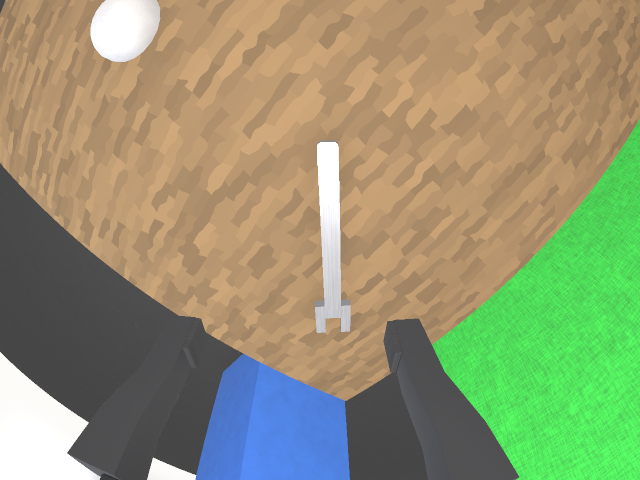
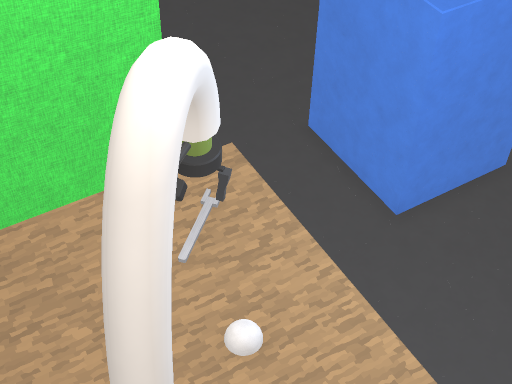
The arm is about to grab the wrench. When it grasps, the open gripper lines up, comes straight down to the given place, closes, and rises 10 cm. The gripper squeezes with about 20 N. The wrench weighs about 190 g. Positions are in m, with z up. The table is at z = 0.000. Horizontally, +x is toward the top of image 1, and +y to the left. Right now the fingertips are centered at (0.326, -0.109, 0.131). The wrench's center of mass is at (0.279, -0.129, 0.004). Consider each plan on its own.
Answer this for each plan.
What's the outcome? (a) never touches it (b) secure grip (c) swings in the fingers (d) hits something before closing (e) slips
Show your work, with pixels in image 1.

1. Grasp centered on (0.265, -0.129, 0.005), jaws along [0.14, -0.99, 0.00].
Open fingertips: (291, 279) and (371, 269)
Their height above the table: 0.005 m
Way in: clear.
The fingers overlap it by 0.004 m from their tips.
Width at the pads: 0.014 m
Once gripped, the pads press on it head-on.
Weight: about 190 g
Center of mass: (331, 260), 0.014 m horizontally from the middle of where it's gripped
The pads can hold that.
Answer: b

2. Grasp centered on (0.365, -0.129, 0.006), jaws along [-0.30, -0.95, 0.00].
Open fingertips: (286, 140) and (378, 169)
Their height above the table: 0.006 m
Way in: clear.
The fingers overlap it by 0.003 m from their tips.
Width at the pads: 0.017 m
Once gripped, the pads press on it about 10° from head-on.
Weight: about 190 g
Center of mass: (331, 260), 0.088 m horizontally from the middle of where it's gripped
That's more twist than the pads can resist.
Answer: c

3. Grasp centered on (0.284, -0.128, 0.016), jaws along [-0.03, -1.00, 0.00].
Open fingertips: (287, 261) and (374, 263)
Their height above the table: 0.016 m
Way in: clear.
Between the pads: nothing. They close 0.007 m short of it.
Answer: a
